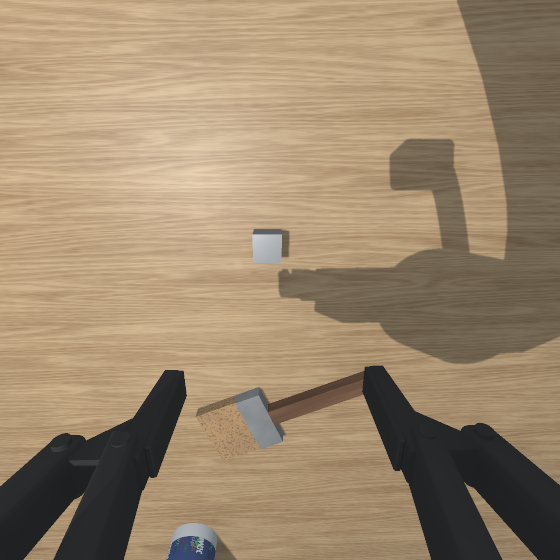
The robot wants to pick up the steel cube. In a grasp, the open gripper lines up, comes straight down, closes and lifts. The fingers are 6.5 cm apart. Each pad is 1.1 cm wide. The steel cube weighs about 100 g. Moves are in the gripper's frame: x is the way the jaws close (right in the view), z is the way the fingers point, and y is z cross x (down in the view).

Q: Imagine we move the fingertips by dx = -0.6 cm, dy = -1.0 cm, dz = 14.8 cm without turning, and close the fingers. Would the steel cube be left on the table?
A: Yes

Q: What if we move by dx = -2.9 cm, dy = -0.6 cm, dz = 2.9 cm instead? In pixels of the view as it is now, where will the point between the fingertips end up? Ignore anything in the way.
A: (208, 329)

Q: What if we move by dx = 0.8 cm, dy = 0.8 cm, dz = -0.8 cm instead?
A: (297, 414)

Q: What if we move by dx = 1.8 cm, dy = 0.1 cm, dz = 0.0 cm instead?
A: (324, 381)

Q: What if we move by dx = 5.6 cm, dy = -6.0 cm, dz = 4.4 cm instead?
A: (399, 199)

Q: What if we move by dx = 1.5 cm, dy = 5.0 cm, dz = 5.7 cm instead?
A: (299, 389)

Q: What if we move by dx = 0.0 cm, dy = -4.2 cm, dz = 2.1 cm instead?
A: (272, 254)

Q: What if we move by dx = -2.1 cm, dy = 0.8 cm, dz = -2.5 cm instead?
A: (205, 457)

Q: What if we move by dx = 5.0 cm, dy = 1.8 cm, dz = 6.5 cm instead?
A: (360, 334)
